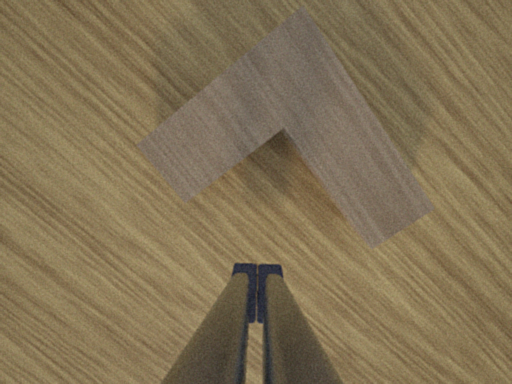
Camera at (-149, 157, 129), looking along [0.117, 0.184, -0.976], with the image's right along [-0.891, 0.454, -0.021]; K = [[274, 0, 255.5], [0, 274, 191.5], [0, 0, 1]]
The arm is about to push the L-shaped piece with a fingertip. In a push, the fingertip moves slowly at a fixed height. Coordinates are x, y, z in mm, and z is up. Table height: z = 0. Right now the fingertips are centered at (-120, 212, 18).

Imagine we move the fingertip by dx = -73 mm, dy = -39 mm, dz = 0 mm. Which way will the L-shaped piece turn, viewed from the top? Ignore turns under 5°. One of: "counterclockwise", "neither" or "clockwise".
counterclockwise

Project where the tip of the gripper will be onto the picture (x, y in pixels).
(379, 115)
